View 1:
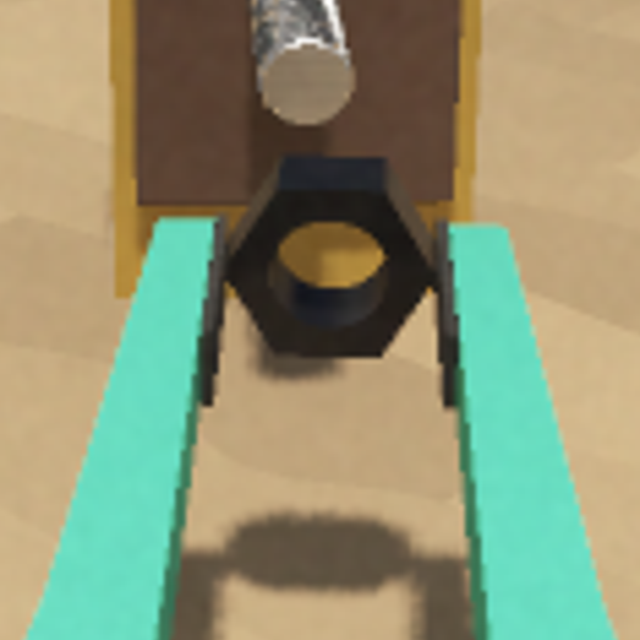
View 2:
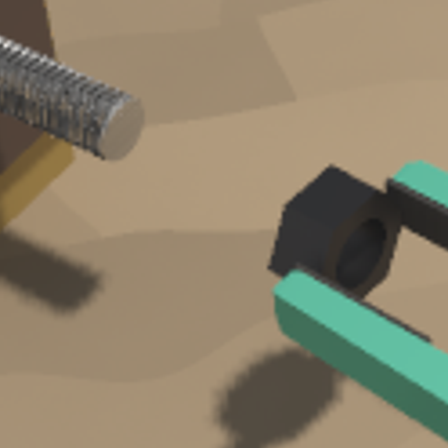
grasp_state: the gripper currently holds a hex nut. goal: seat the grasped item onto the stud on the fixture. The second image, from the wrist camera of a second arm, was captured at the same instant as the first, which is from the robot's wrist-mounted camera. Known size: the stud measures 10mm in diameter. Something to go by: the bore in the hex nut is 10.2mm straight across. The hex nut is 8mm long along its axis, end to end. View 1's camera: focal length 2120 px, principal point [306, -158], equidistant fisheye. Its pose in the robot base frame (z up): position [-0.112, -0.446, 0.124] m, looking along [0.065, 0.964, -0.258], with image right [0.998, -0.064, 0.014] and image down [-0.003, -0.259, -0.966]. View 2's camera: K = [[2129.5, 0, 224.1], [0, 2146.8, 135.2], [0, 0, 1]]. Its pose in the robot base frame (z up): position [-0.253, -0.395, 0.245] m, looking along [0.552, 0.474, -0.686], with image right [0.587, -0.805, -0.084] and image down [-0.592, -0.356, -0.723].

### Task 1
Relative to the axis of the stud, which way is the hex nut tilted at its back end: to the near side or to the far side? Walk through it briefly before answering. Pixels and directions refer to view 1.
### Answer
If it were straight, the hex nut would be seen about 26° from end-on
It's seen about 23° from end-on
Its back end leans 26 - 23 = 3° to the near side, so its leading end points to the far side
Answer: Near side
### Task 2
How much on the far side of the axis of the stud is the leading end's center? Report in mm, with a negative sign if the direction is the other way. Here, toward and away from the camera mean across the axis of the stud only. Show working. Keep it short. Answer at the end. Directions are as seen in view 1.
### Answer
View 1: leading end at [332, 237], stud at [306, 84]
View 2: leading end at [312, 227], stud at [124, 130]
Let g be the gap along the axis, d the offset away from view 1's camera, and s the offset to the right in view 1
s ≈ -0.1 mm
In view 1 it looks 14.1 mm out along the axis: 0.37 g + 0.93 d = 14.1
In view 2 it looks 28.0 mm out along the axis: 0.86 g + 0.45 d + 0.24 s = 28.0
Solving: g = 31.1 mm, d = 2.8 mm
Answer: 2.8
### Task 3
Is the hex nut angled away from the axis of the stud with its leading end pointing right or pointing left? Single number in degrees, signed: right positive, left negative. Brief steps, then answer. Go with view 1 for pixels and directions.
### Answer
Leading end at [332, 237]
10 mm back along its center line: [328, 282]
If it were straight, that would be at [341, 287]
The difference has a component of 11.3 px left
At about 11.71 px/mm, that's 11.3 / 11.71 = 1.0 mm
Its back end leans asin(1.0 / 10) = 6° that way, so its leading end points right
Answer: 6
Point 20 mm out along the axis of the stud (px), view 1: [320, 161]
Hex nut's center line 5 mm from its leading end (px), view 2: [340, 243]
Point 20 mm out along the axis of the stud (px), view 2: [240, 183]
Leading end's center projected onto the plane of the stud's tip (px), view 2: [127, 142]
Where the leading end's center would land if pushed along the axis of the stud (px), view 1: [309, 107]
